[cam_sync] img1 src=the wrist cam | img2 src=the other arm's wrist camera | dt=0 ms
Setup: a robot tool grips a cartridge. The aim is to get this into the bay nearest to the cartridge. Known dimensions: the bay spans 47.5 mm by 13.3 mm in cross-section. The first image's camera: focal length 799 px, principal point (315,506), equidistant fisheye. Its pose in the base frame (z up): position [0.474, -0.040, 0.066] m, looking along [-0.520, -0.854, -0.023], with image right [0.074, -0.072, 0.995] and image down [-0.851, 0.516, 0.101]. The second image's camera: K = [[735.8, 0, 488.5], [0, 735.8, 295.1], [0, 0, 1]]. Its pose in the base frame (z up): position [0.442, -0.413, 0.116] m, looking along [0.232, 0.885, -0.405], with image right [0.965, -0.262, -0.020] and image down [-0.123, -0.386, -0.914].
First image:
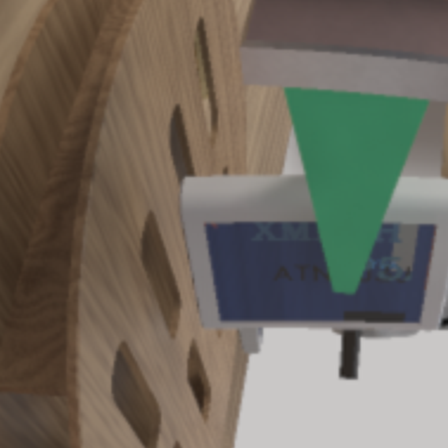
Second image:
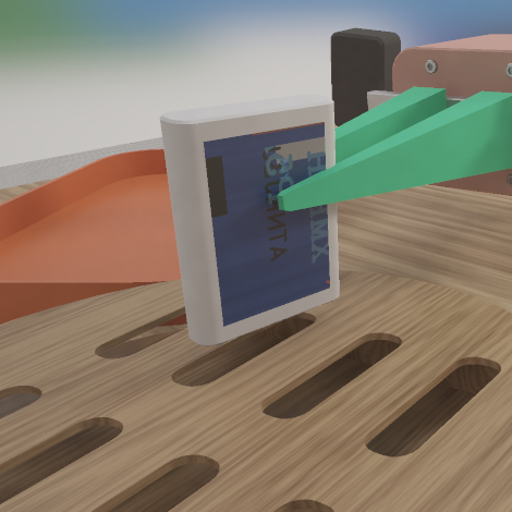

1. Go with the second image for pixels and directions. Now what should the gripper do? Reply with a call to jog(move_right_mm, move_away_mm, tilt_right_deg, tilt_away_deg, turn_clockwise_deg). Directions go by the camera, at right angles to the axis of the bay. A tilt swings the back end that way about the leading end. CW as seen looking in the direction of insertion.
jog(-6.6, -1.6, -4, 4, -11)
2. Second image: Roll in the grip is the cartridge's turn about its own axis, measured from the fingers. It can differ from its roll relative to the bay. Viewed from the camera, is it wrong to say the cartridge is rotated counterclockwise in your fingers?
Yes
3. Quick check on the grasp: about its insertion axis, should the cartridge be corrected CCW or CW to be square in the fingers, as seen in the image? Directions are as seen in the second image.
CCW
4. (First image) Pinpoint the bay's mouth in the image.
(163,280)
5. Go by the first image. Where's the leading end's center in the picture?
(192,258)
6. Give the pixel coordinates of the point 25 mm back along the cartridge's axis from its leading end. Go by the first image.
(302,256)
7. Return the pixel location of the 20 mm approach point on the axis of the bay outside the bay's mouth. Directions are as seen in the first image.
(247,285)
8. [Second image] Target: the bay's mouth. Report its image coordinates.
(249,345)
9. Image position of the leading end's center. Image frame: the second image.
(269,315)
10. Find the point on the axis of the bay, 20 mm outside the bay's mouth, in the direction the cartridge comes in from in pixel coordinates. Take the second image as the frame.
(237,279)
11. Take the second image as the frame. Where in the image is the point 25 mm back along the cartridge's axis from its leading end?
(262,232)
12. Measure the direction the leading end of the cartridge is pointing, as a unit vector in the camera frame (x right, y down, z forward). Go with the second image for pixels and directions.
[-0.06, 0.89, 0.44]
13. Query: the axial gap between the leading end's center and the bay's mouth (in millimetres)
7.5 mm
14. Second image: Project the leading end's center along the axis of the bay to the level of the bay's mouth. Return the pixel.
(272,338)
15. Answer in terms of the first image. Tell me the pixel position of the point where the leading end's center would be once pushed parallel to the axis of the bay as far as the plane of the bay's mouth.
(161,256)
